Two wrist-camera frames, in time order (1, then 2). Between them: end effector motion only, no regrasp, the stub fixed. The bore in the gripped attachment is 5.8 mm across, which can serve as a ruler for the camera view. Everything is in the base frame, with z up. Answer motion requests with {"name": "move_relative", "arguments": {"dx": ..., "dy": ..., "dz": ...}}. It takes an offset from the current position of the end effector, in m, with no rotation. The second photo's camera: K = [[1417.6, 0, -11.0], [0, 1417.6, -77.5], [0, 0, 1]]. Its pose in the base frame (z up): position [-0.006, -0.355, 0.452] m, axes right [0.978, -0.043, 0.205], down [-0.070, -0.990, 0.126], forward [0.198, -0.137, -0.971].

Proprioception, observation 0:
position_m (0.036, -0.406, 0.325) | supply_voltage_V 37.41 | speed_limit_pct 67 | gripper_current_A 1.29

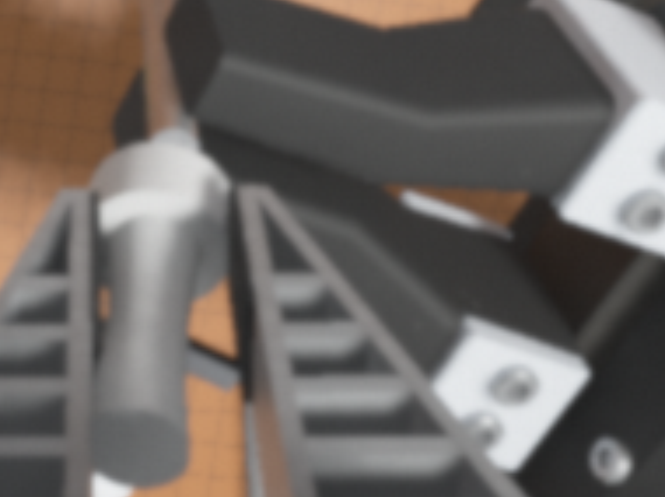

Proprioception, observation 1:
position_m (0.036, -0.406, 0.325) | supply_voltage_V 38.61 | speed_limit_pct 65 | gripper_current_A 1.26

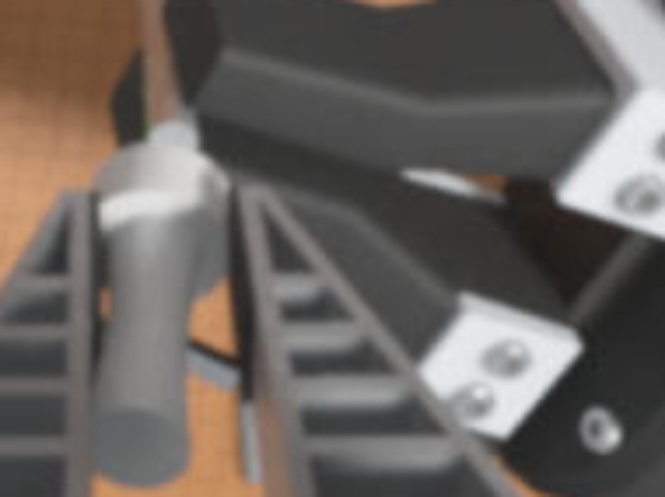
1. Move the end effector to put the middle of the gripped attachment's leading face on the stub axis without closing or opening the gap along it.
{"name": "move_relative", "arguments": {"dx": 0.002, "dy": -0.002, "dz": 0.000}}
